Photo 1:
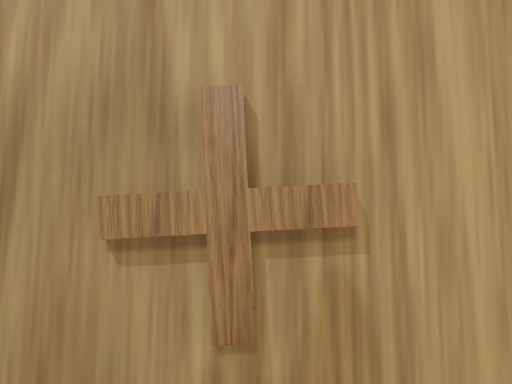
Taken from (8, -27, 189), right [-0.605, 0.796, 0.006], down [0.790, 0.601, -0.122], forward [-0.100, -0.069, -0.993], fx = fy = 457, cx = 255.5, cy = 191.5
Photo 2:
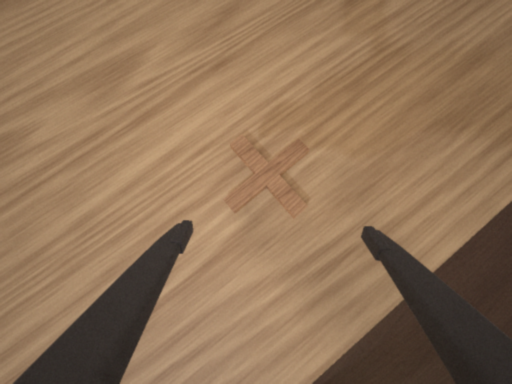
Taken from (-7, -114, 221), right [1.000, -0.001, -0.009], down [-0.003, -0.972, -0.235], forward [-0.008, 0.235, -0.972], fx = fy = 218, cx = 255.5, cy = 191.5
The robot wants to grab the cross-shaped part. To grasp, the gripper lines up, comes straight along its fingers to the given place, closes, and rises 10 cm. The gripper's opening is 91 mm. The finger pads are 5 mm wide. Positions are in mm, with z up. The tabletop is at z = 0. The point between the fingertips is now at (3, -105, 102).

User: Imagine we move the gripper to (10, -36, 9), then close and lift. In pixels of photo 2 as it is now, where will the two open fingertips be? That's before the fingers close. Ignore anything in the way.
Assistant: (230, 165) and (318, 168)

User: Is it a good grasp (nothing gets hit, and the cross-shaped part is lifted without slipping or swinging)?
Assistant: No.
